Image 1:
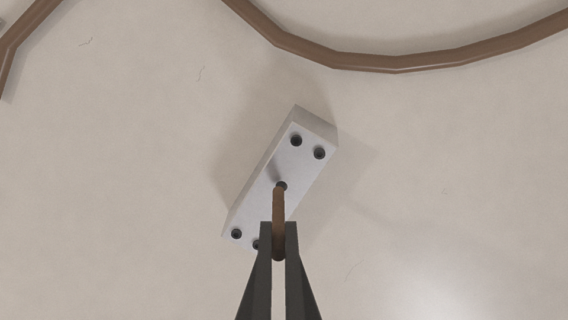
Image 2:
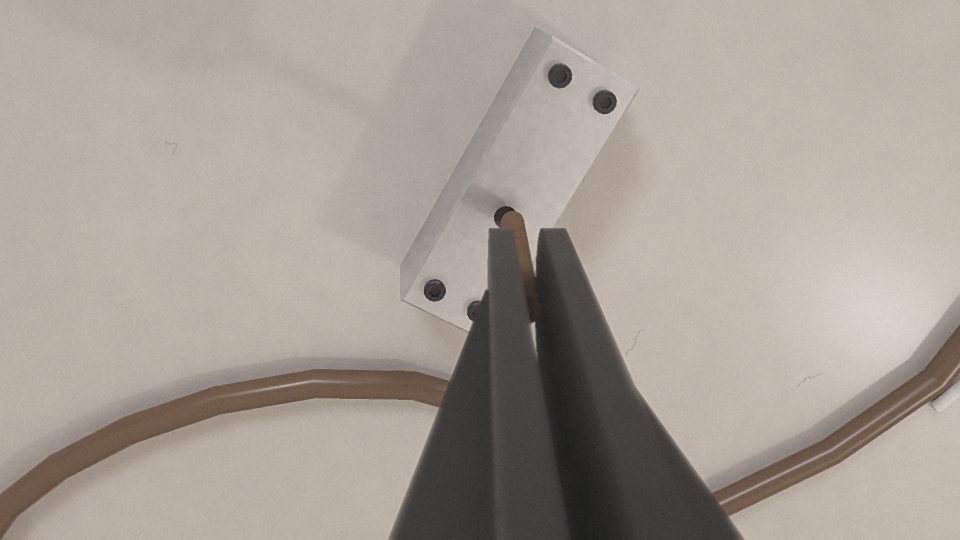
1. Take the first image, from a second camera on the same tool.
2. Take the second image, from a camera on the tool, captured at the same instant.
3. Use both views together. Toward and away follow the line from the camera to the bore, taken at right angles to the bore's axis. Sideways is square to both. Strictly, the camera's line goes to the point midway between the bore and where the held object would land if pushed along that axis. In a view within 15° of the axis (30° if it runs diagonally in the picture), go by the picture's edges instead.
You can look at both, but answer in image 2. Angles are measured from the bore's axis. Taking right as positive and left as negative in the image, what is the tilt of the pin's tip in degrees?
5°
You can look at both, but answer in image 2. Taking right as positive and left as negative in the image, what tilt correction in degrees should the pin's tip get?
-5°
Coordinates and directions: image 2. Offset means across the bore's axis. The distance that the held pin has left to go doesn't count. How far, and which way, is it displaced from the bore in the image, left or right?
1 mm right
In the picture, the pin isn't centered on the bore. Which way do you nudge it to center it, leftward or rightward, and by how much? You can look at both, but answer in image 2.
Leftward, 1 mm
